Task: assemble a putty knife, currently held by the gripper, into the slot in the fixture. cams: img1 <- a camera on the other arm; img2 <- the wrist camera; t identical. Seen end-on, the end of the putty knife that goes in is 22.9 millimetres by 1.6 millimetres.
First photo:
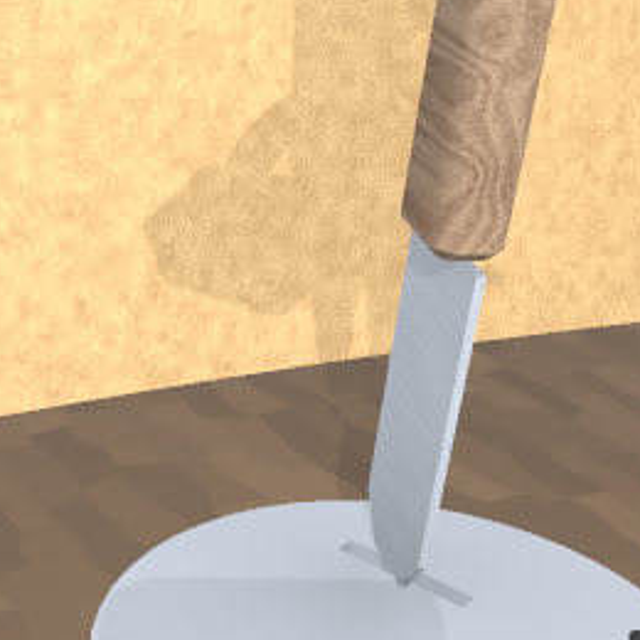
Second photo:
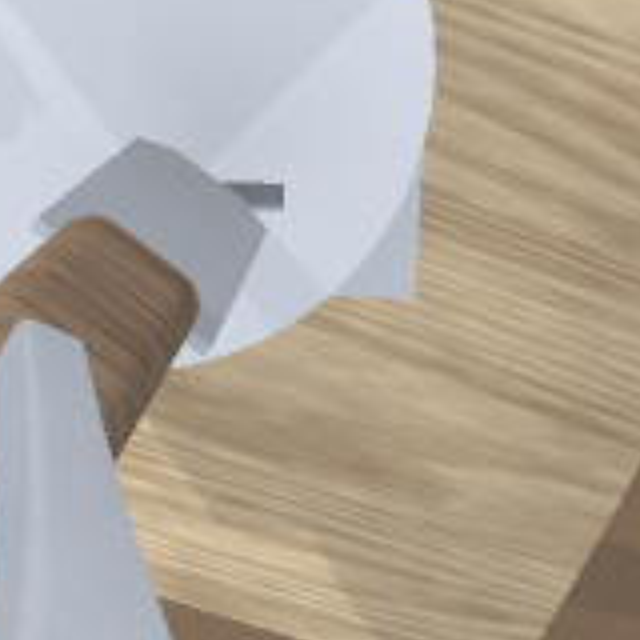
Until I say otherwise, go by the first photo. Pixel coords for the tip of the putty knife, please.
[389, 564]
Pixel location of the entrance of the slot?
[405, 572]
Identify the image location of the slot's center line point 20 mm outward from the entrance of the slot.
[424, 468]
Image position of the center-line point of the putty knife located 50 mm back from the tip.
[439, 296]
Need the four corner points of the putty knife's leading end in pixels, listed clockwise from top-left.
[374, 542], [378, 542], [404, 587], [400, 587]
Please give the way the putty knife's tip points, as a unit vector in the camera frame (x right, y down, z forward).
[-0.15, 0.75, 0.64]
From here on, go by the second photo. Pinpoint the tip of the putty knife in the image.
[208, 176]
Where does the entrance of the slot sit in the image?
[200, 194]
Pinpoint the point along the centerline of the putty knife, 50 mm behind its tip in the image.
[138, 264]
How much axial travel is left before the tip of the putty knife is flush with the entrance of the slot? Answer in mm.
3 mm
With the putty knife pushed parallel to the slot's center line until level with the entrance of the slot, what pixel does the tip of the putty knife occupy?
[209, 172]
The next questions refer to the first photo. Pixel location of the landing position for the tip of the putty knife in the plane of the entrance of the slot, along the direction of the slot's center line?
[387, 577]
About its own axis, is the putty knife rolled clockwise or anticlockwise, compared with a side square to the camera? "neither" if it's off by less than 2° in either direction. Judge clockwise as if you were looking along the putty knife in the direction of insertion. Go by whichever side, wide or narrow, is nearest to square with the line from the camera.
anticlockwise
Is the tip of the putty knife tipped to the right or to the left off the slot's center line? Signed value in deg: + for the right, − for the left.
-0.7
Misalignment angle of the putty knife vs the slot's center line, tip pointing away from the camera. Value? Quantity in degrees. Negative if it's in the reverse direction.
6.4
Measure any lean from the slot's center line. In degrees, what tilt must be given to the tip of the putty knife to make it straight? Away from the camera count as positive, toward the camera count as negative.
-6.4°
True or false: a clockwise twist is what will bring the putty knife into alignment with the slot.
False
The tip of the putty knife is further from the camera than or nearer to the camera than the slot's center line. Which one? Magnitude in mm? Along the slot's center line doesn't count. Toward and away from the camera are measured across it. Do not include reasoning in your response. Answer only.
nearer, 2 mm
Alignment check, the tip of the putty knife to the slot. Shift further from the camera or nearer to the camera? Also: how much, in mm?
further, 2 mm
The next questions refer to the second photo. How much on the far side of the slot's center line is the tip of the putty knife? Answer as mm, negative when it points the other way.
-4
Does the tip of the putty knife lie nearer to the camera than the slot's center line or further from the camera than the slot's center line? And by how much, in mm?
nearer, 4 mm
